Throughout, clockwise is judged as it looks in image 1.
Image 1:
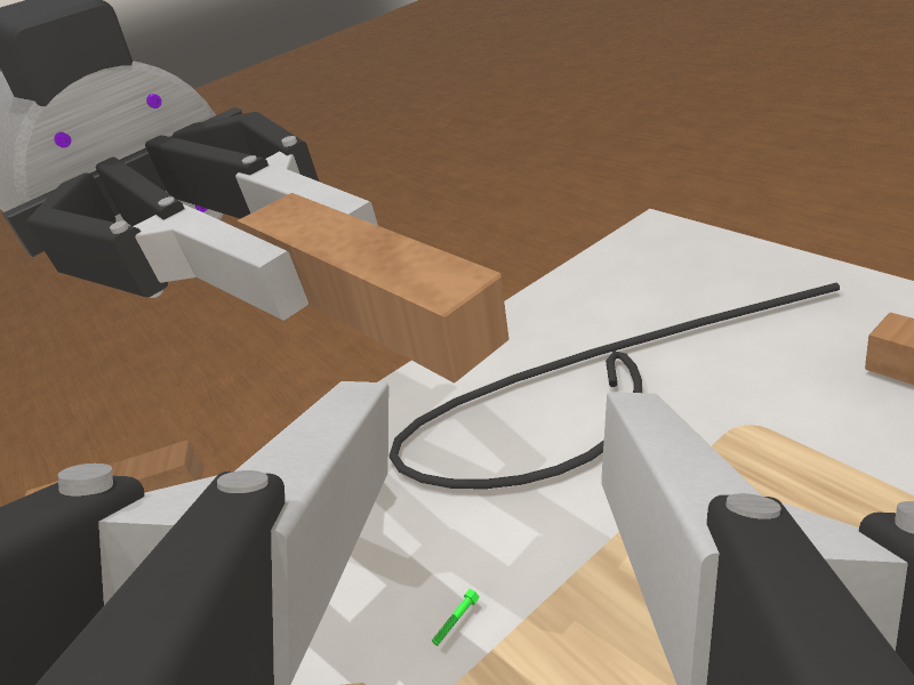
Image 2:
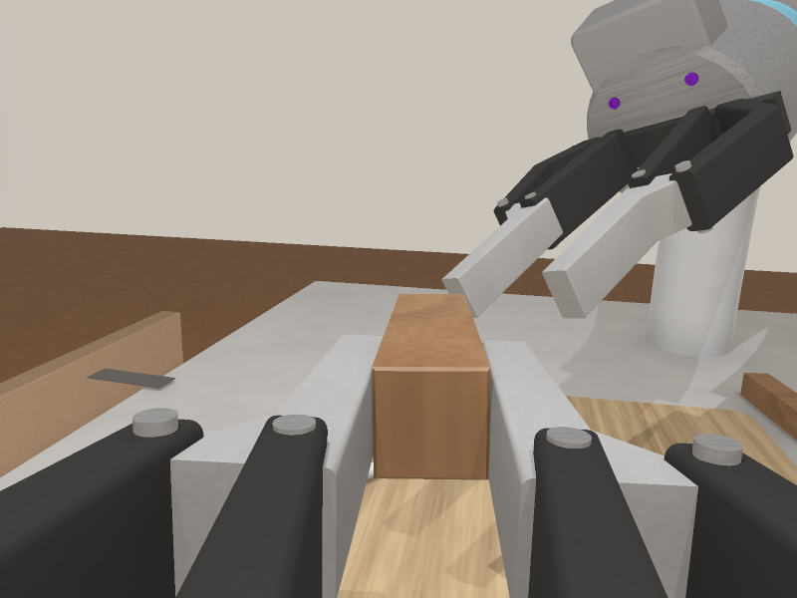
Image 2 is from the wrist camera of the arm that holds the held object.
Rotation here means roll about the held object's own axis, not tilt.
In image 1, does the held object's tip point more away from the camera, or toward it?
toward
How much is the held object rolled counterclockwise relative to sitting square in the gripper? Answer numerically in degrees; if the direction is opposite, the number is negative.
-2
